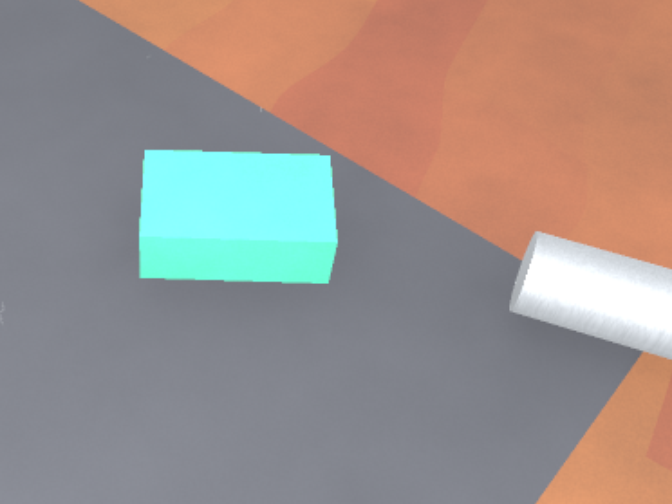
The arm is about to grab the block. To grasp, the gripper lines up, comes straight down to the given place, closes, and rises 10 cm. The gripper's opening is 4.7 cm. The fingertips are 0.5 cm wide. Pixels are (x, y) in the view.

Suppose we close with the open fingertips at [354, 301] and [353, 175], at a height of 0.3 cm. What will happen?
The fingers miss it, and close on air.
